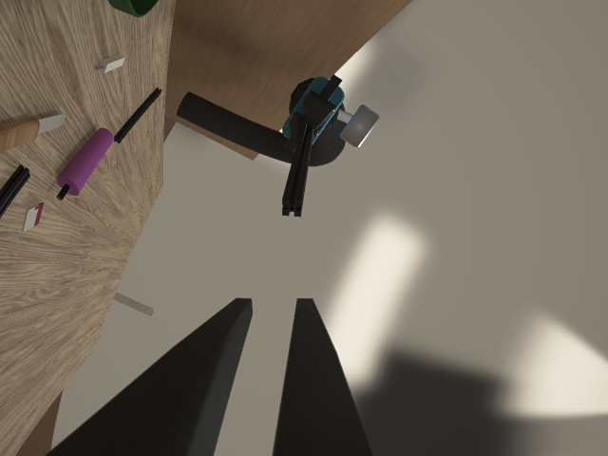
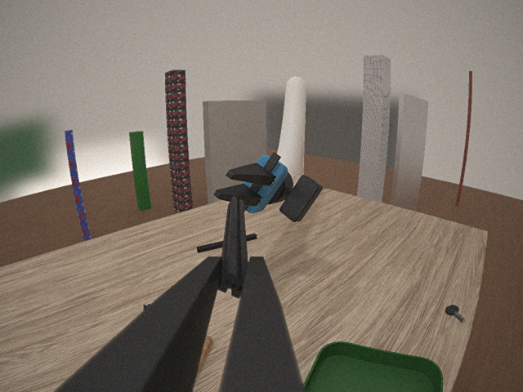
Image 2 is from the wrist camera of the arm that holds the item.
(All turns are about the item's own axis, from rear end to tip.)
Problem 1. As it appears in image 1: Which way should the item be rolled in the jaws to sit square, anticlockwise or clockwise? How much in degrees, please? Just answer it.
Clockwise, 30°

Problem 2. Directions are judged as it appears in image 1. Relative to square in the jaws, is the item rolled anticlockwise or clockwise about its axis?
Anticlockwise

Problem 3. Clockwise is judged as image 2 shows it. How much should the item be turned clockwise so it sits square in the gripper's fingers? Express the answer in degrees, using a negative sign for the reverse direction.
-30

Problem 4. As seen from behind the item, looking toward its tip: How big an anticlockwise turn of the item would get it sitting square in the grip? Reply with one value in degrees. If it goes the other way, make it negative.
30
